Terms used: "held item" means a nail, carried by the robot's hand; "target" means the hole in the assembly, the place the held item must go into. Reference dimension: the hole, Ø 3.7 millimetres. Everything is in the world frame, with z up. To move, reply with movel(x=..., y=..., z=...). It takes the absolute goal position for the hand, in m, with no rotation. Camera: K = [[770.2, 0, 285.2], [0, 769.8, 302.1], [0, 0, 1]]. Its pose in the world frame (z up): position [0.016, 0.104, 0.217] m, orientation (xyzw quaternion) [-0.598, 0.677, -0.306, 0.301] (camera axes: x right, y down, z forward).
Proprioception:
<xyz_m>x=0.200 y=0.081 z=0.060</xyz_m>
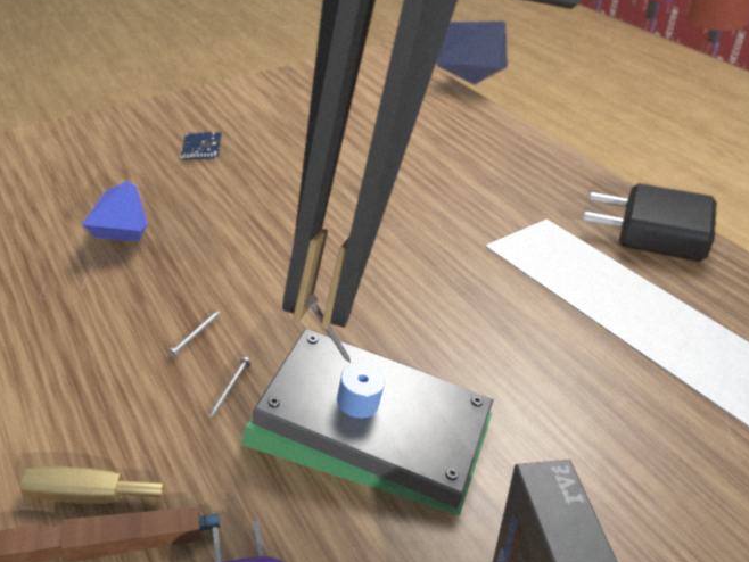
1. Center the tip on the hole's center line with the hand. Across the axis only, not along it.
movel(x=0.204, y=0.074, z=0.059)
